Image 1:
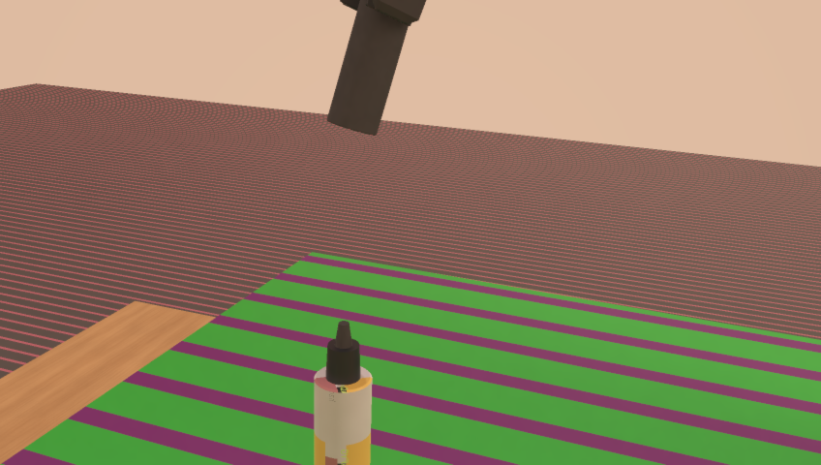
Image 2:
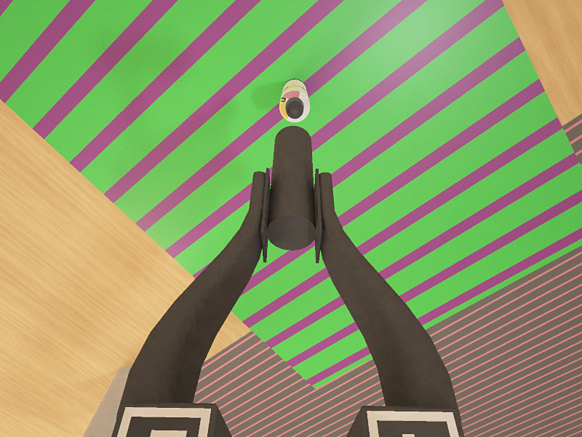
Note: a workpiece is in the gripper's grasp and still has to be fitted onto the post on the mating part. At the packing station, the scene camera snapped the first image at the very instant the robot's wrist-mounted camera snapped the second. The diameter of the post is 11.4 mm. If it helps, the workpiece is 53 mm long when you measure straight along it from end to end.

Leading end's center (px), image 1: (351, 128)
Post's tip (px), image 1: (343, 323)
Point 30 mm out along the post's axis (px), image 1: (344, 233)
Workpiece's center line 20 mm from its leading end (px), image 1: (370, 61)
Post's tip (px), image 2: (294, 112)
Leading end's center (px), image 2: (293, 142)
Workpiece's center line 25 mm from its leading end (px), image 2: (292, 178)
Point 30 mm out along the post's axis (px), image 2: (294, 122)
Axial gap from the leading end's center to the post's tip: 62.7 mm
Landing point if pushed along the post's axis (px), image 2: (293, 114)
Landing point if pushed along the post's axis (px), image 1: (348, 323)

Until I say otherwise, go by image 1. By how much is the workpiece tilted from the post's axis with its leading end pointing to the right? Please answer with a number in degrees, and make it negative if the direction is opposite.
-15

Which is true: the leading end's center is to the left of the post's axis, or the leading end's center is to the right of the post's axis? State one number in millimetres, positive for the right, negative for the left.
+1.6

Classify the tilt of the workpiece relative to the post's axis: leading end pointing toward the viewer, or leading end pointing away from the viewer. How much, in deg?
Toward, 8 deg
